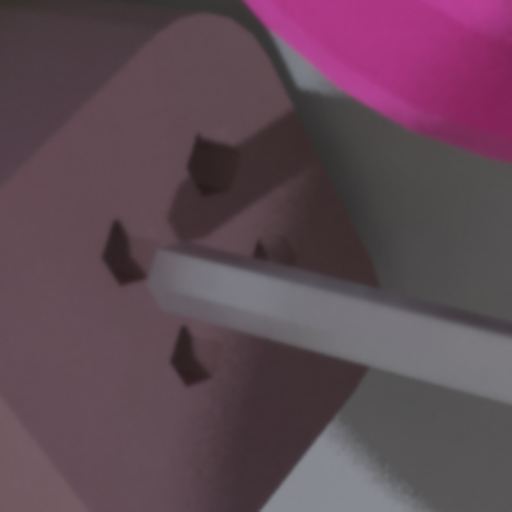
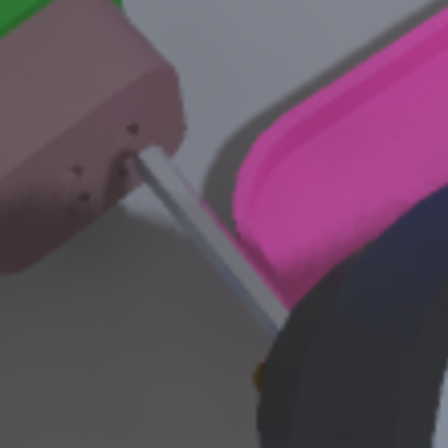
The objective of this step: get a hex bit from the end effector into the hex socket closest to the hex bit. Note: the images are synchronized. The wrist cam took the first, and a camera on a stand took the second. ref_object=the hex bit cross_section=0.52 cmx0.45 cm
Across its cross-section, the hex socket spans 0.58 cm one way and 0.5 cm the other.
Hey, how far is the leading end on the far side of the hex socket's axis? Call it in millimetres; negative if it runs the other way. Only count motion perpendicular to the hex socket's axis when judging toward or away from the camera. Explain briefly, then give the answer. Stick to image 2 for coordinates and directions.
Image 2: leading end at (144,154), hex socket at (125,136)
Image 1: leading end at (170,274), hex socket at (132,249)
Let g be the gap along the axis, d the offset away from image 2's camera, and s the offset to the right in image 2
s ≈ 0.3 mm
In image 2 it looks 4.1 mm out along the axis: 0.92 g + 0.39 d = 4.1
In image 1 it looks 1.2 mm across the axis (down is positive): -0.9 d - 0.44 s = 1.2
Solving: g = 5.1 mm, d = -1.5 mm
So: -1.5

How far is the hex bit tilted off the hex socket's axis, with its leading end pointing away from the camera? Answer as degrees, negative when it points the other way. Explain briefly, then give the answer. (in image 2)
If it were straight, the hex bit would be seen about 67° from end-on
It's seen about 67° from end-on
Its tail end leans 67 - 67 = 0°
So: 0

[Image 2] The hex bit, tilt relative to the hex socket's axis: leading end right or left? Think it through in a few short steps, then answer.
Leading end at (144,154)
30 mm back along its center line: (261,297)
If it were straight, that would be at (268,292)
The difference has a component of 8.8 px left
At about 6.68 px/mm, that's 8.8 / 6.68 = 1.3 mm
Its tail end leans asin(1.3 / 30) = 2° that way, so its leading end points right
So: right
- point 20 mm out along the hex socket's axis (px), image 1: (342,294)
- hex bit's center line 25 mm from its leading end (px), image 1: (452,347)
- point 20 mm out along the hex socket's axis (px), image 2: (206,226)
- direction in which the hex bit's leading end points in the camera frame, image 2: [-0.61, -0.72, 0.32]
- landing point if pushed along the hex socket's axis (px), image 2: (124,132)
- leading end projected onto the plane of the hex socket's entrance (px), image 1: (119,263)

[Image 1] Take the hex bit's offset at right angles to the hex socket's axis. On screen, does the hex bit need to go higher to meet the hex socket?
Yes

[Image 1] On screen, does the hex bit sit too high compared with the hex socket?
No
